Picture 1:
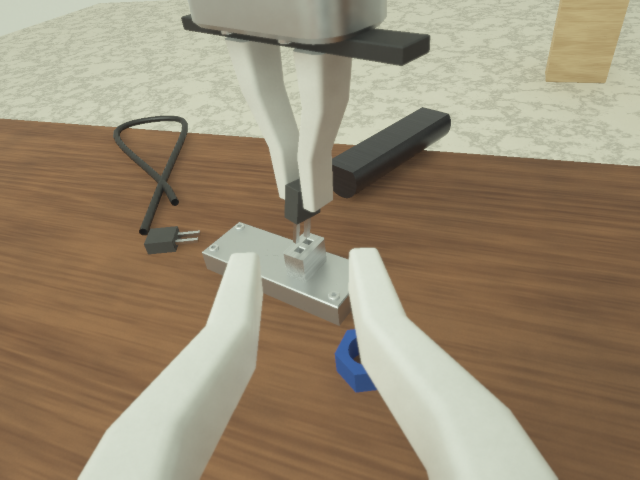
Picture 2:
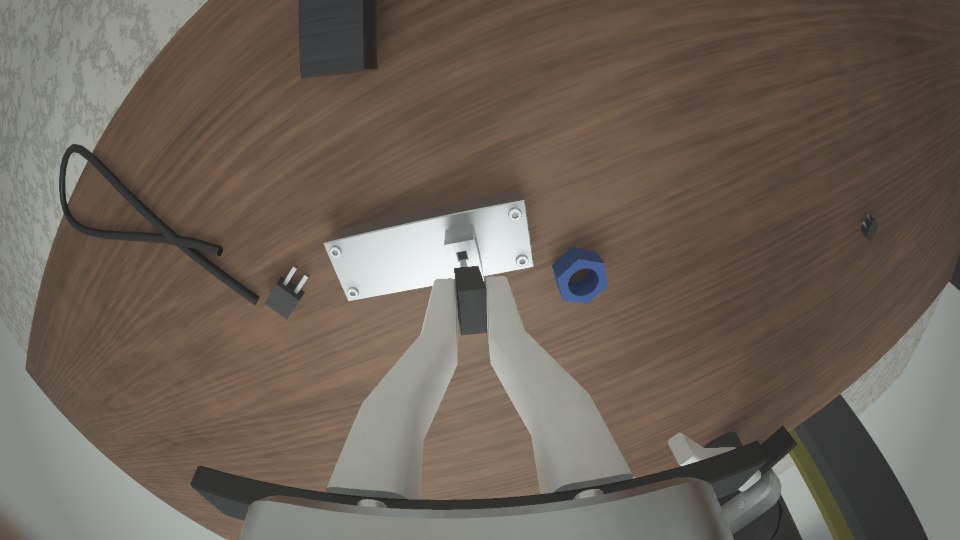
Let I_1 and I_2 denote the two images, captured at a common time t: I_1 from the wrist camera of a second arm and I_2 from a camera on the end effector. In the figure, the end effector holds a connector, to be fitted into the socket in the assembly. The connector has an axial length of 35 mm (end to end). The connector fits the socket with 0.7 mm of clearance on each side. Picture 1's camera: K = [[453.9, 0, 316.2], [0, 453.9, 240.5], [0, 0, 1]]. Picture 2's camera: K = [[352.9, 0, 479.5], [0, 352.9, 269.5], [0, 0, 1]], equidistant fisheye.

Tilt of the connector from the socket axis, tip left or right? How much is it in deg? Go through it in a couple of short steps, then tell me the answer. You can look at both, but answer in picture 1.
Tip at (301, 239)
20 mm back along its center line: (302, 207)
If it were straight, that would be at (296, 208)
The difference has a component of 6.3 px right
At about 1.97 px/mm, that's 6.3 / 1.97 = 3.2 mm
Its rear end leans asin(3.2 / 20) = 9° that way, so its tip points left
So: Left, 9°
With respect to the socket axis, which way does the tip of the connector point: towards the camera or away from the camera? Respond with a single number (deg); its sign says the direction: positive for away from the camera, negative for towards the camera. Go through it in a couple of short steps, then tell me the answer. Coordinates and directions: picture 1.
If it were straight, the connector would be seen about 53° from end-on
It's seen about 54° from end-on
Its rear end leans 54 - 53 = 1° away from the camera, so its tip points towards the camera
So: -1
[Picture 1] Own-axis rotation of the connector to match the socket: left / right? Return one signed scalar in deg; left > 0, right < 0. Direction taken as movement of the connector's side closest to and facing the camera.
-10
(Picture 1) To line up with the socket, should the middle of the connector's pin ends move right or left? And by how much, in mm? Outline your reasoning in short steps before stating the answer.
Tip at (301, 239), socket at (303, 245)
Gap along the axis ≈ 4.7 mm
Pushed straight in, it lands at (302, 245)
Its miss has a component of 1.5 px left
Scale that way ≈ 1.85 px/mm
Offset = 1.5 / 1.85 = 0.8 mm
So: Right, 0.8 mm
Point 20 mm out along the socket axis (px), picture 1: (299, 215)
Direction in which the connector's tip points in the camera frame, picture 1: [-0.06, 0.81, 0.59]
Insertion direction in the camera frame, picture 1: [0.10, 0.78, 0.61]
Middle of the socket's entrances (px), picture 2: (464, 264)
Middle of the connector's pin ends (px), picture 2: (463, 271)
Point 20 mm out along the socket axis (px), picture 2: (464, 290)
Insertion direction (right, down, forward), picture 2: [-0.05, -0.51, 0.86]
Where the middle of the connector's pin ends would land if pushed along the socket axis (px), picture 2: (463, 265)
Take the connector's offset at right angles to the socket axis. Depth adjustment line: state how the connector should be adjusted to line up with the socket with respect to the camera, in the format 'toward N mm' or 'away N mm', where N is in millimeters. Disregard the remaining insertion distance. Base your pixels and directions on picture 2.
toward 0.7 mm
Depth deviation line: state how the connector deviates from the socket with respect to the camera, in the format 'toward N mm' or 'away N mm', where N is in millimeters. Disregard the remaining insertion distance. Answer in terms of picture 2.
away 0.7 mm
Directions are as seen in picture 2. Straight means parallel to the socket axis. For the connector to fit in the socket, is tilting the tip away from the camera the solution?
No
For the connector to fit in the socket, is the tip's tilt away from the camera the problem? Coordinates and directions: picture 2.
Yes
